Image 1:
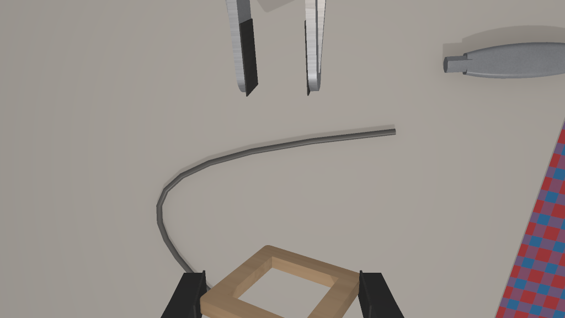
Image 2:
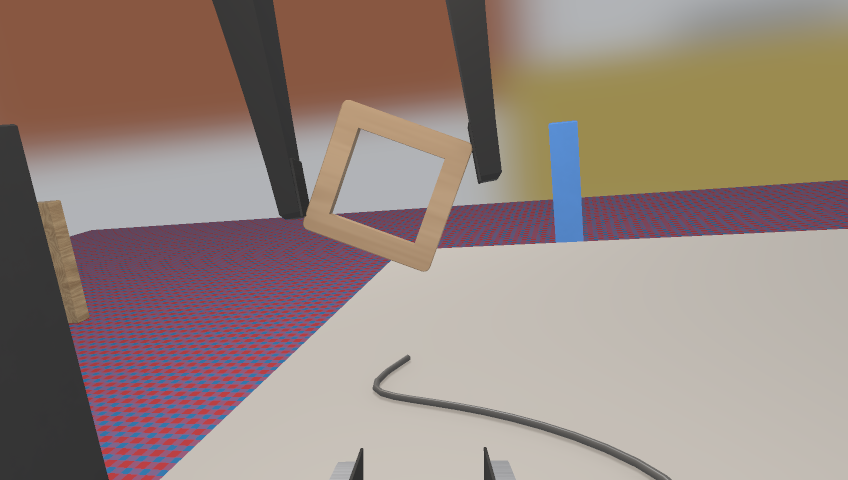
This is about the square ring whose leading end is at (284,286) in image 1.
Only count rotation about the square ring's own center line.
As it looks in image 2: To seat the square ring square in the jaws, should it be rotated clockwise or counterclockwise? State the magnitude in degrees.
Counterclockwise, 31°
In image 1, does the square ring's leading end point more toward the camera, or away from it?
Toward
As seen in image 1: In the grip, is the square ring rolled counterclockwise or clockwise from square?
Clockwise
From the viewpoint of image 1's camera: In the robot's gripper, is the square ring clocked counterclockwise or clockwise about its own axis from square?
Clockwise
